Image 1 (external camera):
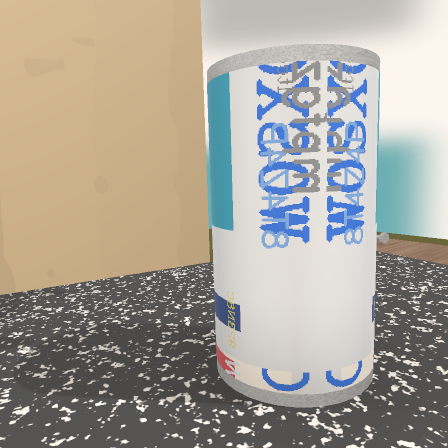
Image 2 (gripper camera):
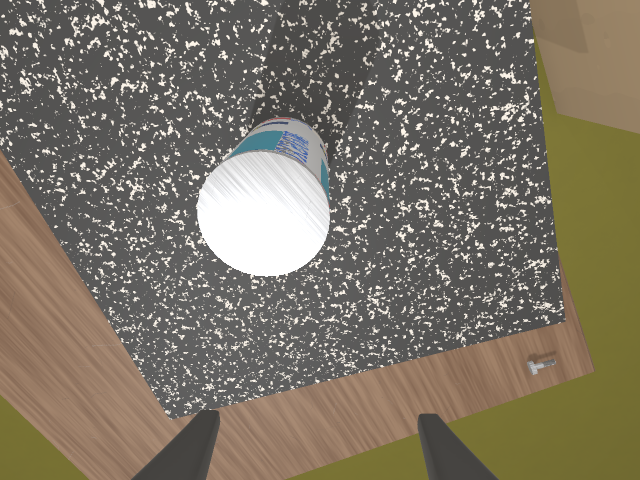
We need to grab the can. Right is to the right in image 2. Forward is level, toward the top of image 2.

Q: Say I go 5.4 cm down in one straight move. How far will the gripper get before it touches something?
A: All the way
